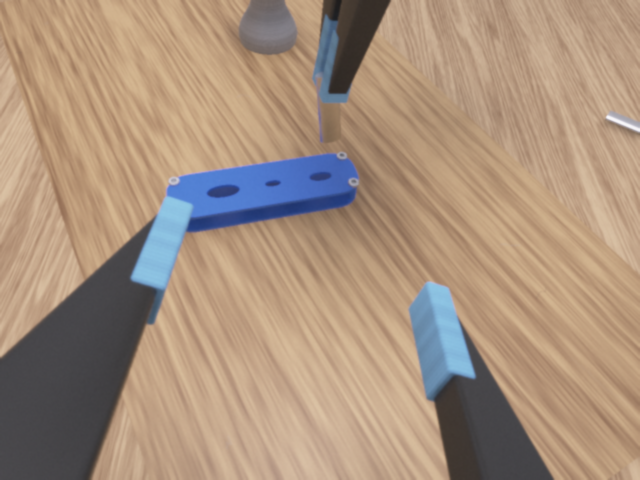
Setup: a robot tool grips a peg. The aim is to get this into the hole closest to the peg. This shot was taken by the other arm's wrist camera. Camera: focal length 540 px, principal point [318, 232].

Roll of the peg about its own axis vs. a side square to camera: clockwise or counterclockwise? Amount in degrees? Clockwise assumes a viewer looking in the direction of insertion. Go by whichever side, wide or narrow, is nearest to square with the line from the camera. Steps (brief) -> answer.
Across its tip, its midline runs from [320, 141] to [340, 136]
Square to the camera, that would run from [320, 139] to [341, 138]
So it's rolled about 14° counterclockwise
Final answer: 14° counterclockwise

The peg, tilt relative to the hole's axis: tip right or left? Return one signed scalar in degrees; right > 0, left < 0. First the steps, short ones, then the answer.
Tip at [330, 139]
20 mm back along its center line: [329, 111]
If it were straight, that would be at [333, 110]
The difference has a component of 4.3 px left
At about 1.84 px/mm, that's 4.3 / 1.84 = 2.3 mm
Its rear end leans asin(2.3 / 20) = 7° that way, so its tip points right
Final answer: +7

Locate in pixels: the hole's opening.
[320, 175]

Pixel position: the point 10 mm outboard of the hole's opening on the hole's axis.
[321, 164]

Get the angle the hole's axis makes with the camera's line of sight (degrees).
45

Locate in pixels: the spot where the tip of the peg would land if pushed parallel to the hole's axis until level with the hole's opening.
[326, 179]

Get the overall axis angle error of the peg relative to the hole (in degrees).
7
